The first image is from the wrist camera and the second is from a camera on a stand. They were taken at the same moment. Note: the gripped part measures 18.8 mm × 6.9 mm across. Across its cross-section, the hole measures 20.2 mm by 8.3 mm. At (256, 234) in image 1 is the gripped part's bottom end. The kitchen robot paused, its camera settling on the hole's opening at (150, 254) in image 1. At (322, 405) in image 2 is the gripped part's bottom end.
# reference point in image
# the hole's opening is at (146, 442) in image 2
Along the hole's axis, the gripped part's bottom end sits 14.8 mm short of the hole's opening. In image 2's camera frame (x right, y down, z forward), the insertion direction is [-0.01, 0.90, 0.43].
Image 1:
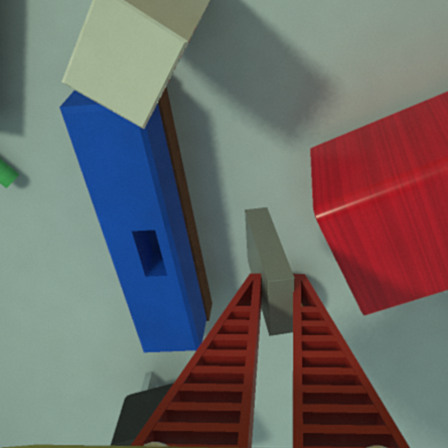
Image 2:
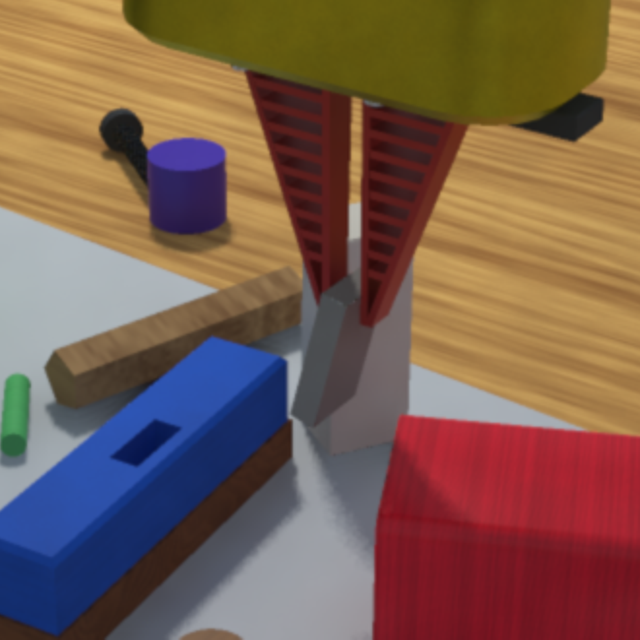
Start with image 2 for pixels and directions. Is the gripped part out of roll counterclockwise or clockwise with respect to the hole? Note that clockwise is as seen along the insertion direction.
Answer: clockwise
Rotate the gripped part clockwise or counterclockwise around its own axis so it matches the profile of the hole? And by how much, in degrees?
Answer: 4° counterclockwise
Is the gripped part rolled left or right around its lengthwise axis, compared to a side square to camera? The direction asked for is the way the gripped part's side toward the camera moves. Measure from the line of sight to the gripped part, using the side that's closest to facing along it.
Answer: left
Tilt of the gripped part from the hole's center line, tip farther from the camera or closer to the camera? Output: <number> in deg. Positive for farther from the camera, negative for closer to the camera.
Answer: 7
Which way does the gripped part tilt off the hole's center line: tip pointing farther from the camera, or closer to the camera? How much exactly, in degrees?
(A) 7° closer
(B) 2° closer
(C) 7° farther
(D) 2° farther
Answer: C
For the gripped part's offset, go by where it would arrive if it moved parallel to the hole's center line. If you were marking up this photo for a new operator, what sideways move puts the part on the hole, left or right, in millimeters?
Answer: Left, 43 mm
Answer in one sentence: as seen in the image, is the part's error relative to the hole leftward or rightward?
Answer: Its error is rightward.
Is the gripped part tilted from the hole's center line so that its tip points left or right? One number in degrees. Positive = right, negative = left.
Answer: -11
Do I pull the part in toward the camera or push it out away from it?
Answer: Push it out away from the camera, 8 mm.
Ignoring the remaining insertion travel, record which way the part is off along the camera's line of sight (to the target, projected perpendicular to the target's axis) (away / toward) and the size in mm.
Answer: Toward, 8 mm
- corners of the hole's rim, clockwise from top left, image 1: (131, 231), (155, 229), (167, 275), (145, 276)
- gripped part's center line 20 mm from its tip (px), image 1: (269, 271)
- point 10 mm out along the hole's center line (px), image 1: (144, 271)
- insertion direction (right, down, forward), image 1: [0.03, -0.63, 0.77]
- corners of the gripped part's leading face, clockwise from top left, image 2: (289, 415), (332, 382), (354, 396), (312, 429)
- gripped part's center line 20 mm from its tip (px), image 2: (340, 340)
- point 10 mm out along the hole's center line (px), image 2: (145, 408)
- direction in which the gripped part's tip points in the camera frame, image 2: [-0.22, 0.83, 0.51]
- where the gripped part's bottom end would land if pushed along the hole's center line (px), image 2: (322, 457)
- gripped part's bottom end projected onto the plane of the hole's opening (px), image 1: (259, 209)
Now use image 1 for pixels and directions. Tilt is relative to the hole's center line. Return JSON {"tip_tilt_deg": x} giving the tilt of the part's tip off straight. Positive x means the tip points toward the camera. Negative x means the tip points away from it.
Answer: {"tip_tilt_deg": -5}
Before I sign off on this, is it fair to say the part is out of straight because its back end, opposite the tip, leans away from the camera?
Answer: No
